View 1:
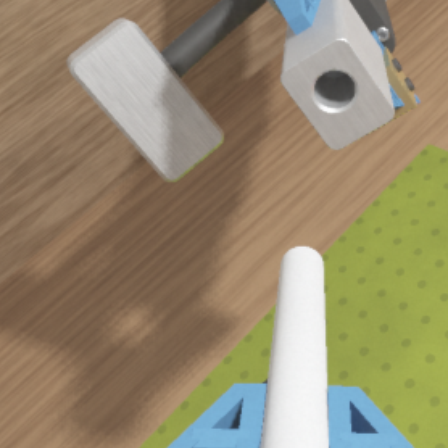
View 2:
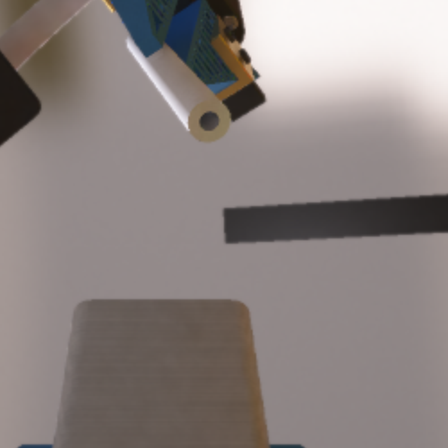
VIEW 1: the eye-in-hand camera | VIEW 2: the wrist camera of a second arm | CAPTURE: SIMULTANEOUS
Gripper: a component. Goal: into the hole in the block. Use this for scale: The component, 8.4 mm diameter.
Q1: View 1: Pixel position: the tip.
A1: (302, 266)
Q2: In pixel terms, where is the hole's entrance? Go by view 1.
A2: (334, 91)
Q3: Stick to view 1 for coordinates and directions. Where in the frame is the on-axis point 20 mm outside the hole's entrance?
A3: (336, 128)
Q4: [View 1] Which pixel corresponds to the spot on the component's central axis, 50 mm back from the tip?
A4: (295, 427)
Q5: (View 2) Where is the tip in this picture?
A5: (209, 121)
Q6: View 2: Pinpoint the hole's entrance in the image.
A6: (149, 351)
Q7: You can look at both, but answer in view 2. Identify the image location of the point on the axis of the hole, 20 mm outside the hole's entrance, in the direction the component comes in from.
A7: (151, 269)
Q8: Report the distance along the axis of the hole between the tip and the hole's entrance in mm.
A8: 45.0 mm
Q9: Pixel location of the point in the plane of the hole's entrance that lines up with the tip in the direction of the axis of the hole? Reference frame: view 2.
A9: (226, 265)
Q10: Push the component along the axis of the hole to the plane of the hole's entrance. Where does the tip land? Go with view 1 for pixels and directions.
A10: (306, 154)
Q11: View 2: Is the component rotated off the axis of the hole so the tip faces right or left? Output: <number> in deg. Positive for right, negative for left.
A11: 12
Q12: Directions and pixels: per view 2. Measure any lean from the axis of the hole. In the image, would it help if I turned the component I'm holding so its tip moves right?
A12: No
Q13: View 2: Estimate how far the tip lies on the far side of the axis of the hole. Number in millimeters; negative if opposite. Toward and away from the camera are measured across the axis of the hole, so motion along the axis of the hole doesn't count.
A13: -14.9
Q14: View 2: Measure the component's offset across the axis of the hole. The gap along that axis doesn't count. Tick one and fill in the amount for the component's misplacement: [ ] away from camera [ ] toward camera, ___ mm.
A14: Toward camera, 14.9 mm
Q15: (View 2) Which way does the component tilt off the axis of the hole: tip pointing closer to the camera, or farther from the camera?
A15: Closer
